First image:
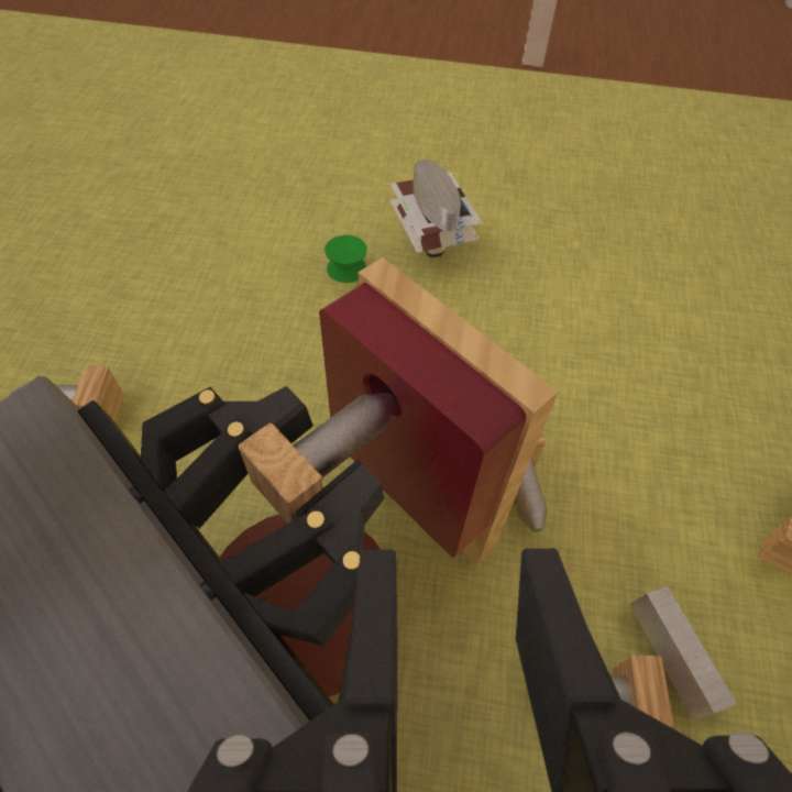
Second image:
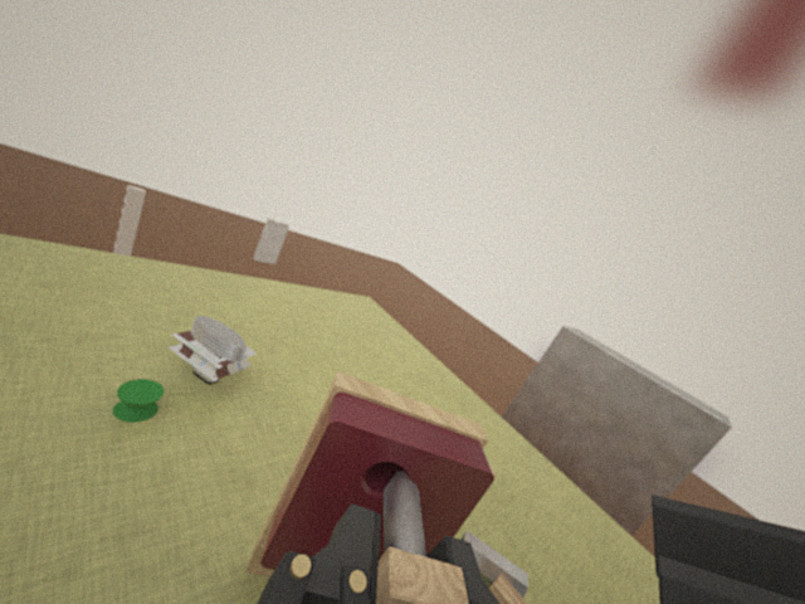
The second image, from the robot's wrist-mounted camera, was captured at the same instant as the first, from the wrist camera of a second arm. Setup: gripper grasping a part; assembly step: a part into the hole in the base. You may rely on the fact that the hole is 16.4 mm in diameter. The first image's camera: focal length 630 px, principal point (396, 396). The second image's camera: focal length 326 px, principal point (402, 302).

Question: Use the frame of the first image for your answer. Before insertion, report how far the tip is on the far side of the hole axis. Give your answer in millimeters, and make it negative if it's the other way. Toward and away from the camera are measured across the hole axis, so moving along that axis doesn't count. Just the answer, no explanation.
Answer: -6
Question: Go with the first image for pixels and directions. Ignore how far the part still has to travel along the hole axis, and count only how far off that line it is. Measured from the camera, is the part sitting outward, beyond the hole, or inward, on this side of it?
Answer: Inward
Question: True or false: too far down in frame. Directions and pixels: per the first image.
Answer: True
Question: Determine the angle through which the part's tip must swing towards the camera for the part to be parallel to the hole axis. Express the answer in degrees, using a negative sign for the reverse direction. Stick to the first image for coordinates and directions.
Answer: -1
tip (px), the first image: (391, 398)
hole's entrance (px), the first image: (382, 397)
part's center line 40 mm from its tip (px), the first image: (291, 474)
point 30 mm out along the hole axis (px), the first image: (310, 451)
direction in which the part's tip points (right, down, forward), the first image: [0.73, -0.55, 0.39]
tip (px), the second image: (400, 475)
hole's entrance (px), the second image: (385, 480)
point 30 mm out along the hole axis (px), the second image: (387, 561)
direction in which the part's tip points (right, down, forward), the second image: [-0.06, -0.34, 0.94]
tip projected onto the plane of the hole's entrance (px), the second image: (400, 475)
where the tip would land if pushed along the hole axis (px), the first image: (391, 398)
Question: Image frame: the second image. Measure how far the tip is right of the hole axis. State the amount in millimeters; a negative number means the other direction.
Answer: 6
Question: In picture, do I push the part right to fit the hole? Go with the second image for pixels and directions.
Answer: No
